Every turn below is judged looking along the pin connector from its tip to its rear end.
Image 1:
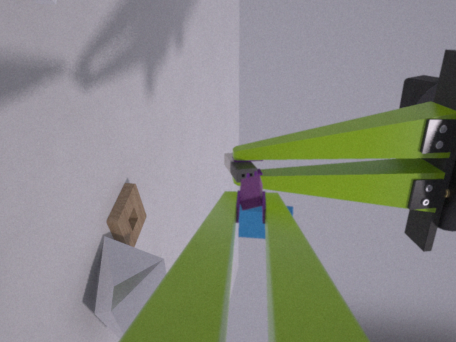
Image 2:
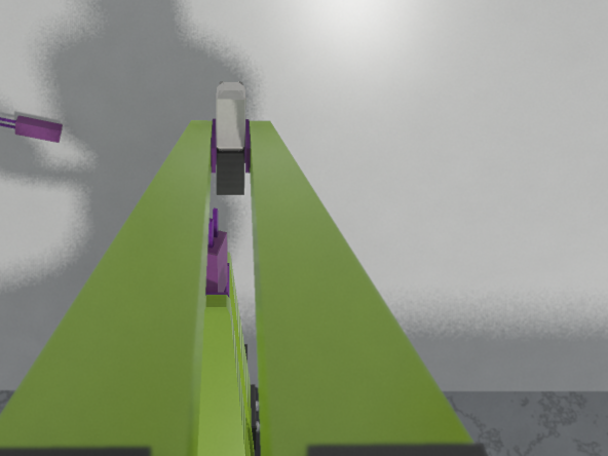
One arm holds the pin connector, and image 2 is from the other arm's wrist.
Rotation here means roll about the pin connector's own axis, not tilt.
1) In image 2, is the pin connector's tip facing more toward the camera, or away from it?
Toward
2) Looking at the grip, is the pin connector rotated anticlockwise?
No
